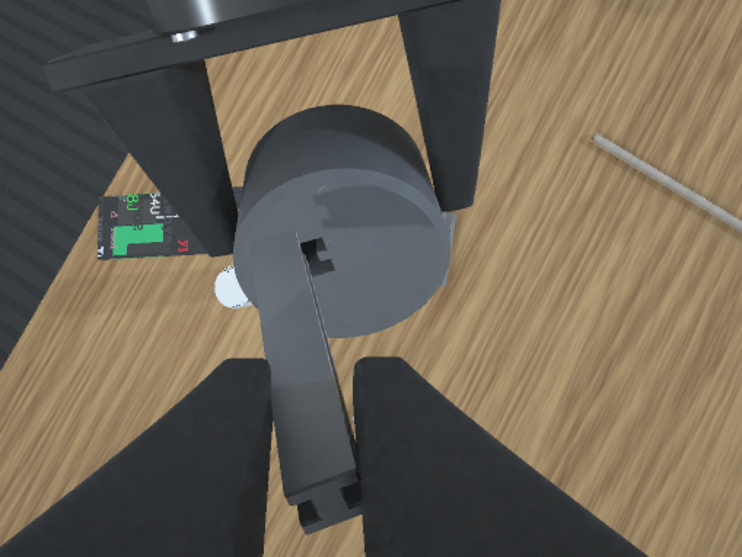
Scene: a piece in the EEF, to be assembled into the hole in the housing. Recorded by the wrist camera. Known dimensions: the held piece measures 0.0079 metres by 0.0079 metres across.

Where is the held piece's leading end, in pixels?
[278, 251]

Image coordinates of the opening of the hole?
[307, 260]

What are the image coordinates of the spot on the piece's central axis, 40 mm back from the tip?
[324, 472]

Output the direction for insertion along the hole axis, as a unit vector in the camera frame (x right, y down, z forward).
[-0.03, -0.48, 0.88]

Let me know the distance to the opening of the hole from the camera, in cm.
12.1 cm

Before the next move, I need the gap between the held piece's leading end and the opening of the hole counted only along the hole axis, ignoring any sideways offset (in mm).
12.5 mm

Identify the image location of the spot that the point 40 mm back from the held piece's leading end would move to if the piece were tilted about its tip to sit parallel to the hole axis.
[266, 489]

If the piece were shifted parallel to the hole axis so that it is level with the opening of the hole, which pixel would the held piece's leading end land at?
[281, 208]

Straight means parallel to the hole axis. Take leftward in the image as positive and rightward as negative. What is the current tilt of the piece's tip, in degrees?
9°

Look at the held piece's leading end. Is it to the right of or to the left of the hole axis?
Left

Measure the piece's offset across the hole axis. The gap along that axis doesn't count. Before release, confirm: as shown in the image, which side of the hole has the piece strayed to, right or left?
Left

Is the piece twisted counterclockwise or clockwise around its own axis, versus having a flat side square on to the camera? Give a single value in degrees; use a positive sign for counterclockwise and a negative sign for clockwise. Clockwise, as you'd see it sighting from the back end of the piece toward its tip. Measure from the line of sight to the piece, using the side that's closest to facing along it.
9

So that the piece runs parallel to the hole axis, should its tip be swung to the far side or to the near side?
Near side

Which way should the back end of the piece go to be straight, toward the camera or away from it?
Away from the camera, by 3°.

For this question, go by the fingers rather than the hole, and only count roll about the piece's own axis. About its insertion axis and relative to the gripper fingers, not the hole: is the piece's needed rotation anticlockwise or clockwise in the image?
clockwise

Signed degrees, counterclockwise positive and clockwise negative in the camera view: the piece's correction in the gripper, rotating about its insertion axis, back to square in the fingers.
-16°

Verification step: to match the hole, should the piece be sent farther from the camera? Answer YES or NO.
YES

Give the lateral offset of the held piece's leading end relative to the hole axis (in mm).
13.7 mm
